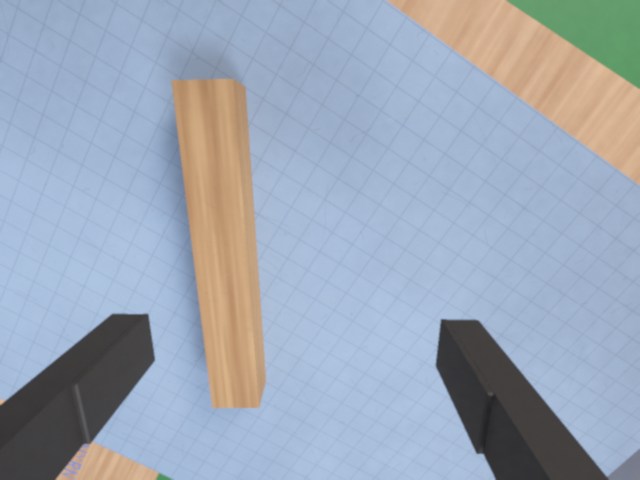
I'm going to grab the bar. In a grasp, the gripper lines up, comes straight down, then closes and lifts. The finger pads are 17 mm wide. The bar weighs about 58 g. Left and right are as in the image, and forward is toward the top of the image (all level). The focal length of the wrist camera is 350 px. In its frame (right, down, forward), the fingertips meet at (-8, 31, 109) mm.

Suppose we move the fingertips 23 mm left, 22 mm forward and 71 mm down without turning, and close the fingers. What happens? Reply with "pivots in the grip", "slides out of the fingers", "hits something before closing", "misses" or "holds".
holds
